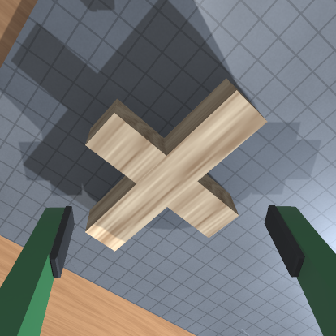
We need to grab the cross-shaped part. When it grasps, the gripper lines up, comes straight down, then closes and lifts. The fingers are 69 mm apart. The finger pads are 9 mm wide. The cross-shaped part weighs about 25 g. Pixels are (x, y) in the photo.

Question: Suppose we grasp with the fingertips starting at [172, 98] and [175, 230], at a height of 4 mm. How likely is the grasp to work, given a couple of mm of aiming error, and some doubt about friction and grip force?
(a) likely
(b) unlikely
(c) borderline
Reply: a
